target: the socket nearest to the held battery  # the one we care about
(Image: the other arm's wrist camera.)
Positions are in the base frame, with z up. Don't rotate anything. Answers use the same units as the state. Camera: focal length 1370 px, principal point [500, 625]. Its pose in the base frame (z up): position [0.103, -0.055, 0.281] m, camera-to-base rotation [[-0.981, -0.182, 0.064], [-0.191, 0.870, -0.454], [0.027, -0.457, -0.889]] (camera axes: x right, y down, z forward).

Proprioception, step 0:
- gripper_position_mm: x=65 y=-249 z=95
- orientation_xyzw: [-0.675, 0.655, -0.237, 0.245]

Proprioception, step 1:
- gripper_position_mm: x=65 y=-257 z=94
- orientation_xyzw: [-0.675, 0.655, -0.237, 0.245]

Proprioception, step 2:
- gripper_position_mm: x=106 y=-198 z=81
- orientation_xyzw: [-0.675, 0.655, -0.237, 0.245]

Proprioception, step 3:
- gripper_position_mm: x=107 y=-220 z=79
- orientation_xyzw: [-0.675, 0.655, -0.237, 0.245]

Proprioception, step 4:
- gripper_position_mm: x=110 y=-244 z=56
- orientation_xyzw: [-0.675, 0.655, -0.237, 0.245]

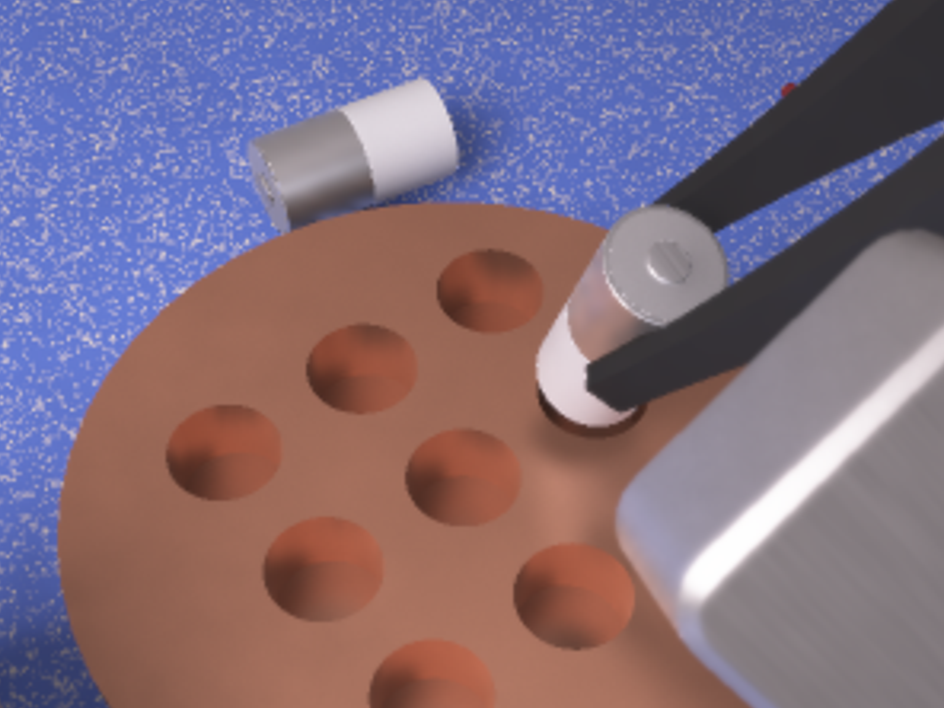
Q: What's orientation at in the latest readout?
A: [-0.675, 0.655, -0.237, 0.245]

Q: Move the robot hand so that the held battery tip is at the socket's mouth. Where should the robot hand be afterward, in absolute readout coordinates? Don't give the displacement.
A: x=109 y=-247 z=45

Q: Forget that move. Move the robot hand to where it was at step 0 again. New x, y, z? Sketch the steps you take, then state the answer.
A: Now at x=110 y=-244 z=56
Move by x=-45 y=-5 z=39
x: 110 - 45 = 65
y: -244 - 5 = -249
z: 56 + 39 = 95
=> x=65 y=-249 z=95
